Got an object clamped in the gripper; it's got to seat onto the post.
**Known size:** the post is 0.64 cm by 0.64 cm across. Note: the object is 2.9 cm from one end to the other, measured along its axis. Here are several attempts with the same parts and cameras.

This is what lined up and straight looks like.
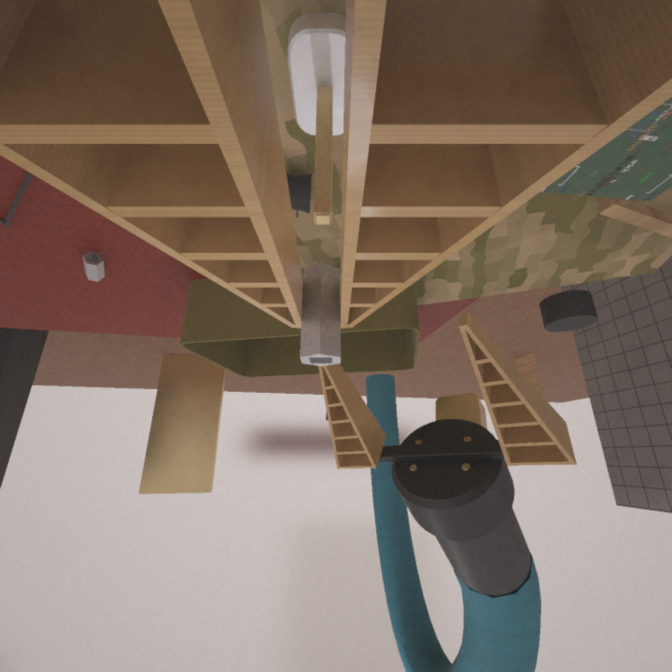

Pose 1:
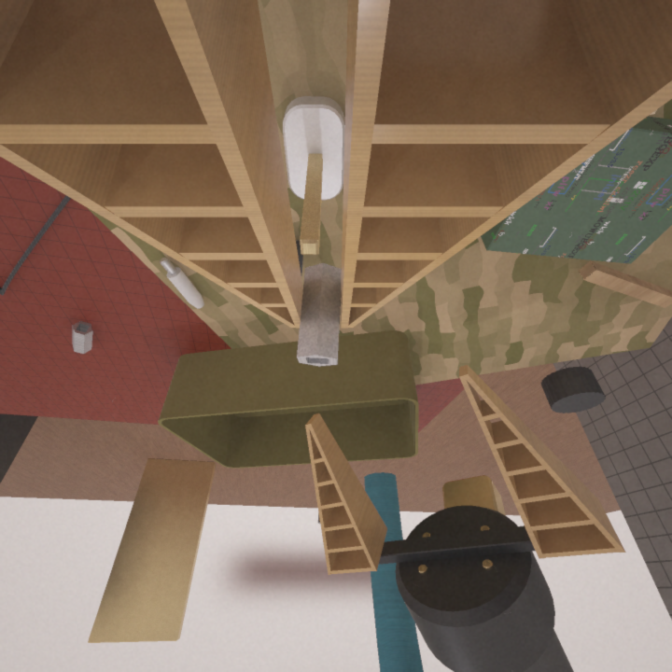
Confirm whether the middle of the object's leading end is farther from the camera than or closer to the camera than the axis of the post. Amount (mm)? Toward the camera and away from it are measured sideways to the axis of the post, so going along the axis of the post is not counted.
0.6 mm farther
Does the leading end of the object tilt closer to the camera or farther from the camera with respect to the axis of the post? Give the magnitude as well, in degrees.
19 degrees closer
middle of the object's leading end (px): [324, 273]
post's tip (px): [309, 248]
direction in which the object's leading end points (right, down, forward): [0.05, -0.95, 0.32]

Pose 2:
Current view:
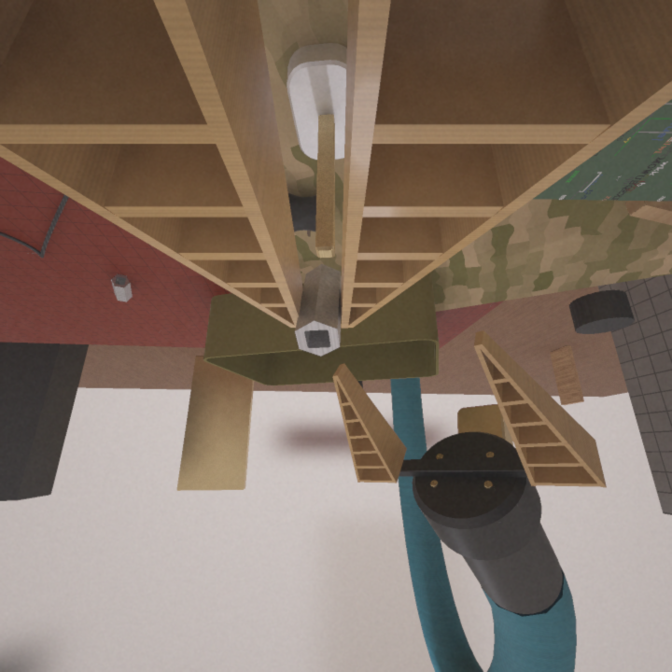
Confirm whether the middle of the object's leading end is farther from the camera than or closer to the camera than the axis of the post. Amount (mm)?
1.6 mm farther
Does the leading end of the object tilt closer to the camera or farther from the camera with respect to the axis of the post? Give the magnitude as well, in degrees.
28 degrees farther
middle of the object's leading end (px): [324, 280]
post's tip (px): [325, 254]
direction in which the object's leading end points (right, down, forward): [0.04, -0.68, 0.74]

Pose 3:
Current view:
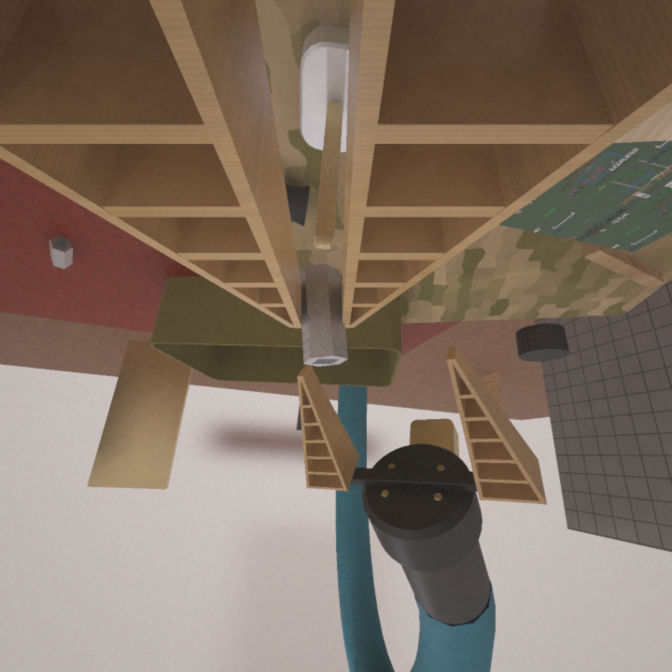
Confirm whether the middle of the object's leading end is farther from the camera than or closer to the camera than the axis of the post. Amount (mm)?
2.4 mm farther
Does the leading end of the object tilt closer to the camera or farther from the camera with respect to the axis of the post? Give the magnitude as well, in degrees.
2 degrees closer
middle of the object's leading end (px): [319, 273]
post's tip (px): [323, 245]
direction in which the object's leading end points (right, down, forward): [-0.08, -0.95, 0.29]

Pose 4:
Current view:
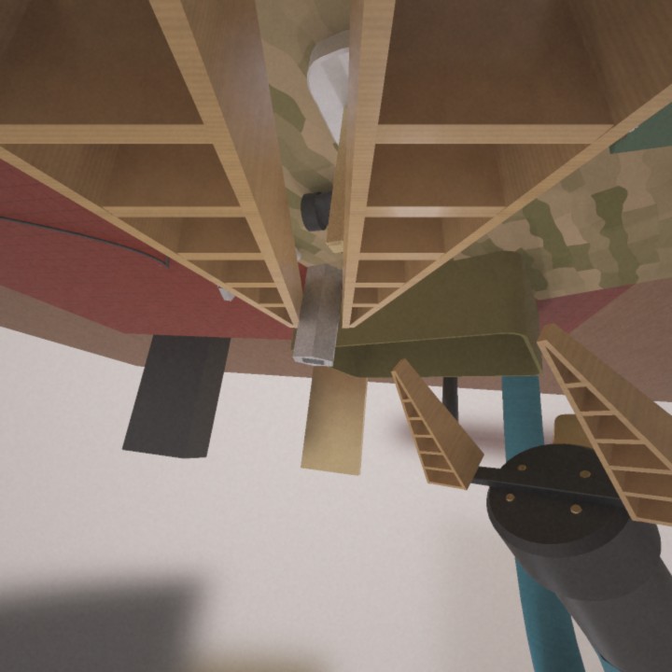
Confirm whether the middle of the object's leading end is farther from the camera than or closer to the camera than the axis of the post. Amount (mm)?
4.1 mm closer
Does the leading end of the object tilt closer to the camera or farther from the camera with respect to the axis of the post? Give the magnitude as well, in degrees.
1 degree closer
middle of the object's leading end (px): [326, 273]
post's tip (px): [337, 249]
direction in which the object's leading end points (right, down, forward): [0.13, -0.95, 0.28]

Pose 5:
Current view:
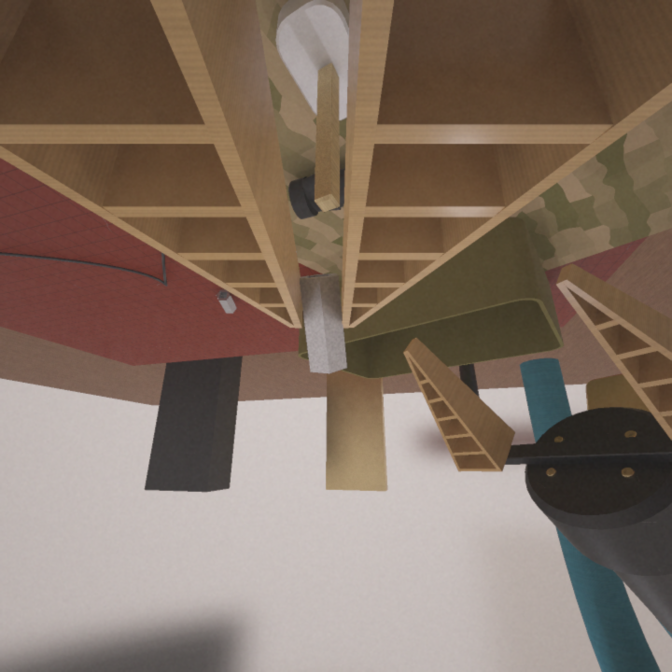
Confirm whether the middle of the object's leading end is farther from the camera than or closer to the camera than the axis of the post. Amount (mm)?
2.5 mm farther
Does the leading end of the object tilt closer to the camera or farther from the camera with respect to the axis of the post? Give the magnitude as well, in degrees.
34 degrees closer
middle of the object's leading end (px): [318, 275]
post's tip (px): [327, 205]
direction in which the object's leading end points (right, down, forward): [-0.09, -0.96, -0.25]

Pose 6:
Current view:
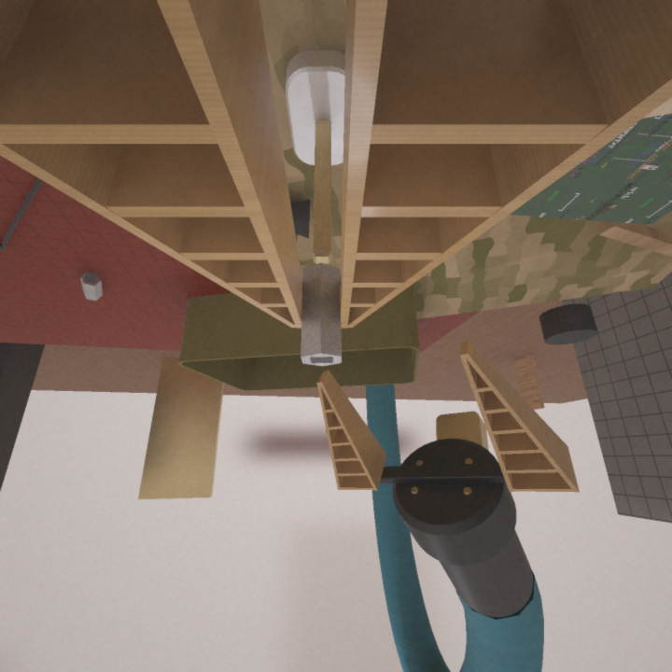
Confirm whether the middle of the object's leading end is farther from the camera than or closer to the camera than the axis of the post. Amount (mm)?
3.5 mm closer
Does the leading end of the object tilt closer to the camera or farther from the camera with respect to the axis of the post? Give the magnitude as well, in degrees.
0 degrees
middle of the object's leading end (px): [321, 273]
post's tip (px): [322, 260]
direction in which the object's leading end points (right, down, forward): [-0.02, -0.94, 0.35]

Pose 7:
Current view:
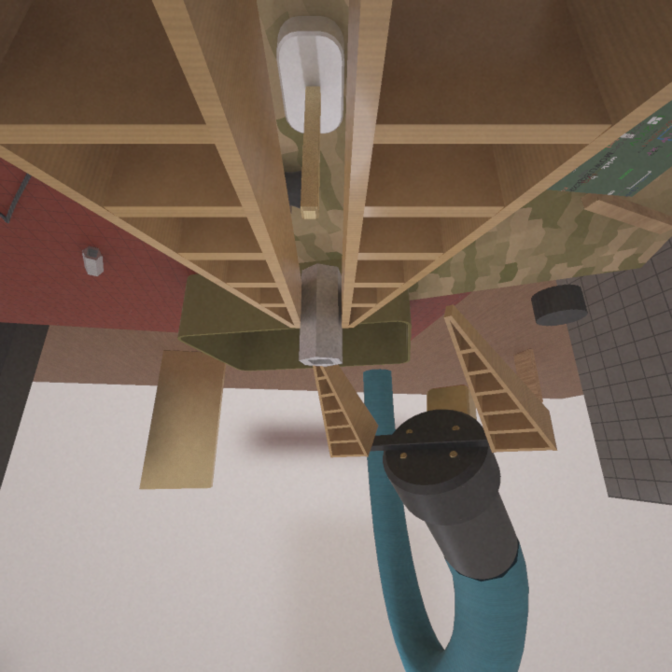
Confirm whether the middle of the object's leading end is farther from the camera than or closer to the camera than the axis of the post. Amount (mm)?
5.8 mm closer
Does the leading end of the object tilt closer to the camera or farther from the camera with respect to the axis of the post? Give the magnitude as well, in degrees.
3 degrees closer
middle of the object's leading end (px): [322, 272]
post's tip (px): [309, 214]
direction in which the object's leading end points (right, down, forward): [0.00, -0.96, 0.29]
